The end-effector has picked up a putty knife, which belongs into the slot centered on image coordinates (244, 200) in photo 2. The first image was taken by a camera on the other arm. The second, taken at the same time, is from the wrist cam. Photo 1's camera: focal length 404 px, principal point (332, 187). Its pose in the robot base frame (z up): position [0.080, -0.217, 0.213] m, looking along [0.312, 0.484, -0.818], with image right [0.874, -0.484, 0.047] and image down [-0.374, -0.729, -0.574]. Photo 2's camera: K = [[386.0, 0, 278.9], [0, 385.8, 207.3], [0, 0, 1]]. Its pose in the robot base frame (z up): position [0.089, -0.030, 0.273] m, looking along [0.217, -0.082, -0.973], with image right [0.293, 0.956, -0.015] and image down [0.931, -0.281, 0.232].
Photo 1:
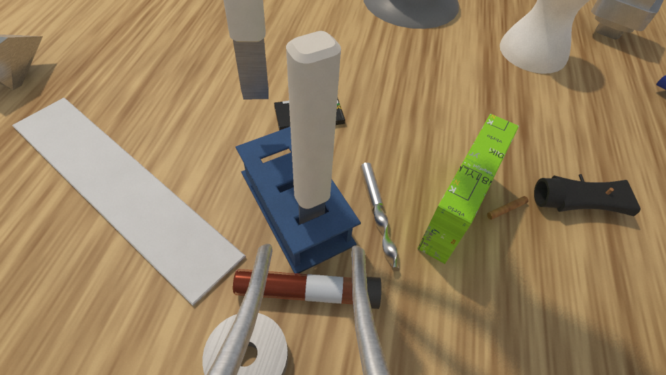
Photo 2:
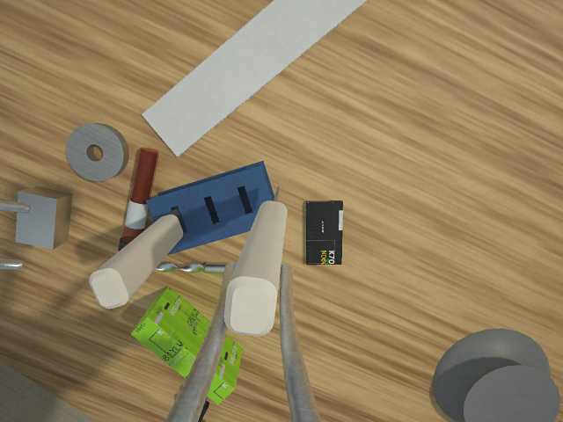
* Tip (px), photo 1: (256, 99)
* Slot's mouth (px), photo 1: (276, 154)
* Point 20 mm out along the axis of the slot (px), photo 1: (273, 131)
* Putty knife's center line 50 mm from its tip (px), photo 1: (246, 20)
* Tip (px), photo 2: (277, 198)
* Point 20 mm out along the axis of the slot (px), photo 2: (241, 207)
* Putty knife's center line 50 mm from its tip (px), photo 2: (271, 222)
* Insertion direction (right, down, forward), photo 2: [0.01, -0.23, 0.97]
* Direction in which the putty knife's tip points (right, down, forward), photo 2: [0.05, -0.24, 0.97]
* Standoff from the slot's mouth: 24.9 mm
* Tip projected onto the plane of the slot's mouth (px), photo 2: (278, 190)
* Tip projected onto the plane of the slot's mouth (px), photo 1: (260, 129)
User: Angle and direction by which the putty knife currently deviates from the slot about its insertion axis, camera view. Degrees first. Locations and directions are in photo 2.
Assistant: 24.1° clockwise
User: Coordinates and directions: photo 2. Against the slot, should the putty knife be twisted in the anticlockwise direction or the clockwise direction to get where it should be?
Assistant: anticlockwise
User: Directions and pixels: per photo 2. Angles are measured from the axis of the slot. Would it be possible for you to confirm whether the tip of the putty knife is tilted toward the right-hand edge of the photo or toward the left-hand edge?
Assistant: It is tilted toward the right-hand edge.
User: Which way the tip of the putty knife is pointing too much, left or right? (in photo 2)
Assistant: It points too much to the right.
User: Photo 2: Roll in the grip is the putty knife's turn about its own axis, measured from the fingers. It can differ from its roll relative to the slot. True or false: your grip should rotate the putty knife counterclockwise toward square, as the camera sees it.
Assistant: True
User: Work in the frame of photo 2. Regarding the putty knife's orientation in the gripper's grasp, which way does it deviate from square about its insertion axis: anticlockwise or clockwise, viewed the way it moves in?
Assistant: Clockwise
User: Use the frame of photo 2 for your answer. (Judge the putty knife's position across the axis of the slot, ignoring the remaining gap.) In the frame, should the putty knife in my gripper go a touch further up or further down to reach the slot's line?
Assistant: down
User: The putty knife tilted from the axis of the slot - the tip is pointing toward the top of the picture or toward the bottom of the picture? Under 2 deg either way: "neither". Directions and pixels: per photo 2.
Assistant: neither
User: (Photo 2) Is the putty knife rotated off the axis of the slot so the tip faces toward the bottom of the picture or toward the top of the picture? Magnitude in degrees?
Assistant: Up, 0.8 deg
